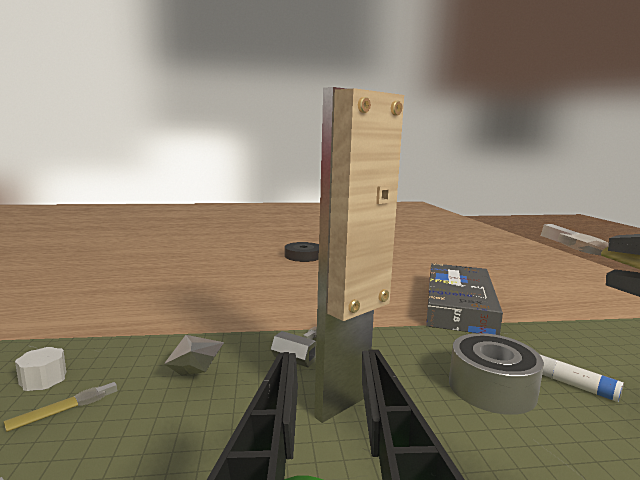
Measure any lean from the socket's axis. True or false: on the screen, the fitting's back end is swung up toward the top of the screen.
False
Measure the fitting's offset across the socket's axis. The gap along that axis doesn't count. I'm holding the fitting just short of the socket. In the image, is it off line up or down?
down
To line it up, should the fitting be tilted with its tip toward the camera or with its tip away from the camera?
Tilt it 9° with its tip toward the camera.
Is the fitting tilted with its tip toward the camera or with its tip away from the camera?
It's tilted 9° with its tip away from the camera.
